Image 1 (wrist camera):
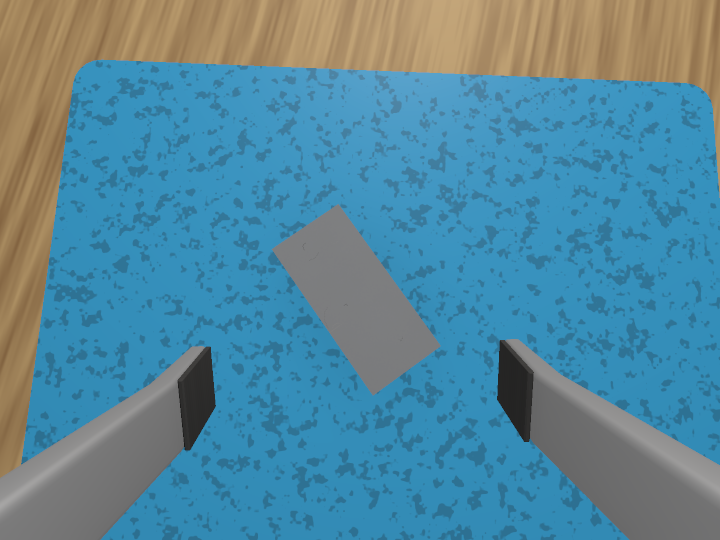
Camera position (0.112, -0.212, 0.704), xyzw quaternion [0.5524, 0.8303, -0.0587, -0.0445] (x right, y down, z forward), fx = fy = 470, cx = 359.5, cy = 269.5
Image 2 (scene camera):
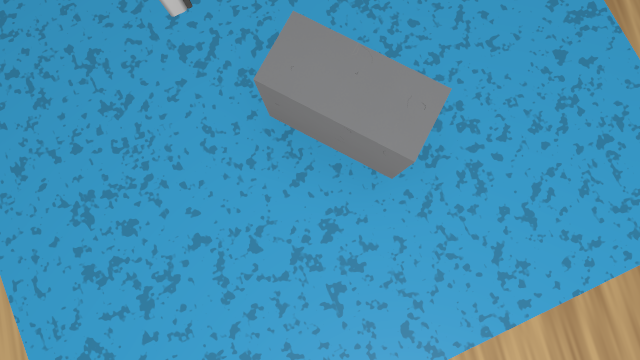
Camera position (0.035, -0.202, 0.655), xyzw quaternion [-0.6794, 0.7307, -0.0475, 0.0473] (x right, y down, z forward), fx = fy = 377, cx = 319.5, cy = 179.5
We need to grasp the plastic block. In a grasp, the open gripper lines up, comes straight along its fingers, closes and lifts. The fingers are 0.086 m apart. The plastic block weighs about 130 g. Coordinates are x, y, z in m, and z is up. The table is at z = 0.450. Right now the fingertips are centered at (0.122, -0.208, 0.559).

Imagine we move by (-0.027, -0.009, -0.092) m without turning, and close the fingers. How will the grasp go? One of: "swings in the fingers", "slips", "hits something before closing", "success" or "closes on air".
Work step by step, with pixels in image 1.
Open fingertips: (274, 305) and (444, 301)
Their height above the table: 0.017 m
Way in: clear.
The fingers overlap it by 0.041 m from their tips.
Width at the pads: 0.054 m
Once gripped, the pads press on it head-on.
Weight: about 130 g
Center of mass: (355, 301)
The pads can hold that.
Answer: success

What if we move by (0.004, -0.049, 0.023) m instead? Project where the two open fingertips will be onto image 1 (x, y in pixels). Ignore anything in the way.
(7, 322) and (343, 315)

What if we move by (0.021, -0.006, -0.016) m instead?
(183, 425) and (443, 419)

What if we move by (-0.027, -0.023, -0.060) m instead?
(233, 288) and (429, 283)

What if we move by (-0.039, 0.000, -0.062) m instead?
(292, 283) and (486, 279)

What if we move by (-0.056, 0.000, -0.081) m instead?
(312, 255) and (487, 251)

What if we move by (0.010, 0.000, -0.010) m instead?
(209, 403) and (478, 397)

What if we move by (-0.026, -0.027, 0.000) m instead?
(170, 263) and (445, 258)

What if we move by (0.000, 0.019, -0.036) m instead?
(288, 389) and (517, 383)
